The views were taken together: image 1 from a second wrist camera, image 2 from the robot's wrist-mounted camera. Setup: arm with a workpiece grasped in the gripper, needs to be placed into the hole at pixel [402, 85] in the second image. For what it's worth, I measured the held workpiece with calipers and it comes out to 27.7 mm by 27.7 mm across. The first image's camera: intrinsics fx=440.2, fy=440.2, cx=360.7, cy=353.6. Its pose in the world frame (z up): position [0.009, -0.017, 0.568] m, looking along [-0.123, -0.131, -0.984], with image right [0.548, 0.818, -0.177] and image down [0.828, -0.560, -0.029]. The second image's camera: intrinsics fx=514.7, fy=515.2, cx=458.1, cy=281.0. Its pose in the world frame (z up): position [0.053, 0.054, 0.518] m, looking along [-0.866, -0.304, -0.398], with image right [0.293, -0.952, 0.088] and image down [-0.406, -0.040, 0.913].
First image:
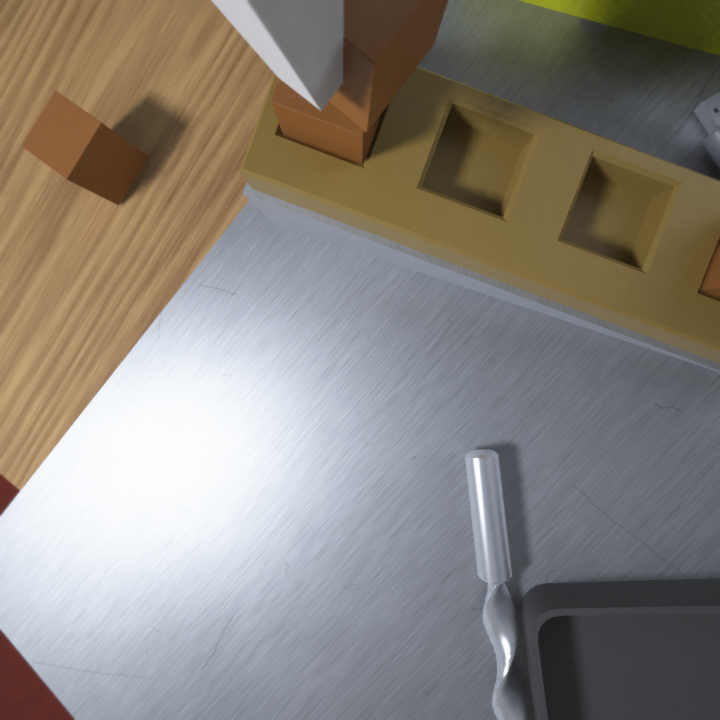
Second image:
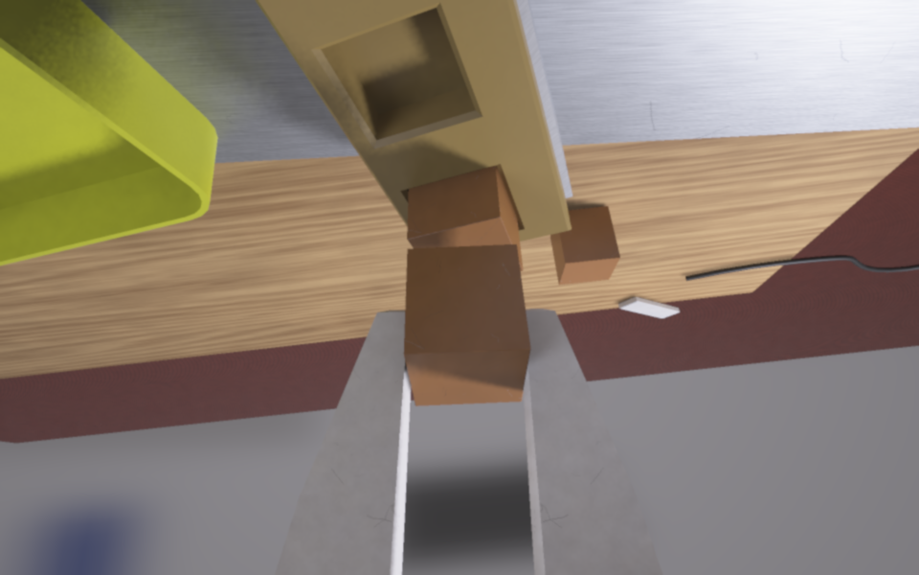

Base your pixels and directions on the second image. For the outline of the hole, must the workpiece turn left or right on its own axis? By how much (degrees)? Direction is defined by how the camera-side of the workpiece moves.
18° left
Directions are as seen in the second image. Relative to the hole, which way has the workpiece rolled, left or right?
Right
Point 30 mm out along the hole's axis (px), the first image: [510, 111]
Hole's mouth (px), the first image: [479, 158]
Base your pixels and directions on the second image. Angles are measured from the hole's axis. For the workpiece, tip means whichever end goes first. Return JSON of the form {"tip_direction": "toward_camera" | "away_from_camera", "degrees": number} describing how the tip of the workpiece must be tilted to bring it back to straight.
{"tip_direction": "toward_camera", "degrees": 3}
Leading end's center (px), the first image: [357, 52]
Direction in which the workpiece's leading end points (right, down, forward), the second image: [-0.03, -0.80, 0.60]
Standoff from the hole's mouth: 31 mm
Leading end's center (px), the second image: [463, 279]
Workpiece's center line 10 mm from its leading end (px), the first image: [358, 26]
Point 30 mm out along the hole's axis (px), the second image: [398, 173]
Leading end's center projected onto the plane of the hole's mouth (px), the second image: [459, 195]
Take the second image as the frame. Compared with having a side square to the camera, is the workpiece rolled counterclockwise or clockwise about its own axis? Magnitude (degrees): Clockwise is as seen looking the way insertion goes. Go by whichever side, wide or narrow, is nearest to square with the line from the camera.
1° clockwise
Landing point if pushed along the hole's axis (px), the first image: [358, 115]
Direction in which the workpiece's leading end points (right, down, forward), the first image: [-0.04, -0.08, 1.00]
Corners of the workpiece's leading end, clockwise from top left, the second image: [407, 248], [516, 243], [510, 305], [417, 309]
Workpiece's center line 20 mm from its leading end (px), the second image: [466, 342]
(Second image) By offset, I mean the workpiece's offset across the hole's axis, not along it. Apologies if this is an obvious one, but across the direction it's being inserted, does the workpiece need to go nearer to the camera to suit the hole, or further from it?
nearer
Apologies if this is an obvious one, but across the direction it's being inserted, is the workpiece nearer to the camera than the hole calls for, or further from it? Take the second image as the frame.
further
